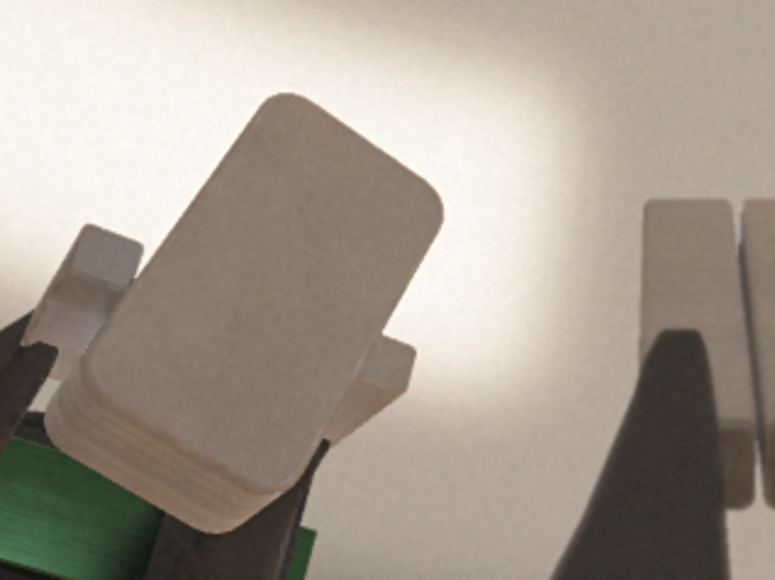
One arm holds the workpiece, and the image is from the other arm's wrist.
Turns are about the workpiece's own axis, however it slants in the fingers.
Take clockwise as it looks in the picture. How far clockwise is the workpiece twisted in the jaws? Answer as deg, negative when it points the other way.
14
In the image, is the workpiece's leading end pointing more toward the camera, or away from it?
toward
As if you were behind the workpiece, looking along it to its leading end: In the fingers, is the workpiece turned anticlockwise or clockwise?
anticlockwise
